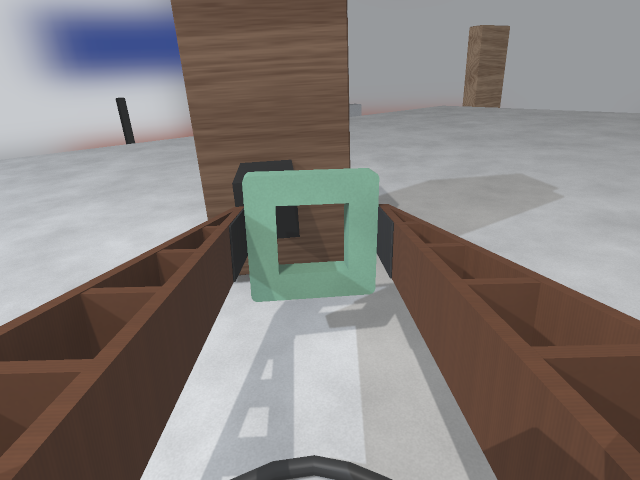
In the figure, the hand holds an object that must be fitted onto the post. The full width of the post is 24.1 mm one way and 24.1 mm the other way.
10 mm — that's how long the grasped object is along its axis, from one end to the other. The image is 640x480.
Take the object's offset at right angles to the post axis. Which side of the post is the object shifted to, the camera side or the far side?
The far side, 7 mm.
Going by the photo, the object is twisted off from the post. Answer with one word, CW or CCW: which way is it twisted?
CW
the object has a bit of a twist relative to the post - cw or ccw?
cw
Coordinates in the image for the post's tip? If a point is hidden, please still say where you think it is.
[267, 211]
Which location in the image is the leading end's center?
[310, 231]
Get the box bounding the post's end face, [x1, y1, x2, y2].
[232, 178, 299, 241]
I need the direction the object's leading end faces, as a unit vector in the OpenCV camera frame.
[-0.12, -0.33, 0.94]
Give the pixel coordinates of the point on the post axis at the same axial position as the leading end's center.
[266, 218]
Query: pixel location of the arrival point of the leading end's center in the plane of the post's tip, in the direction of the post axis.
[308, 223]
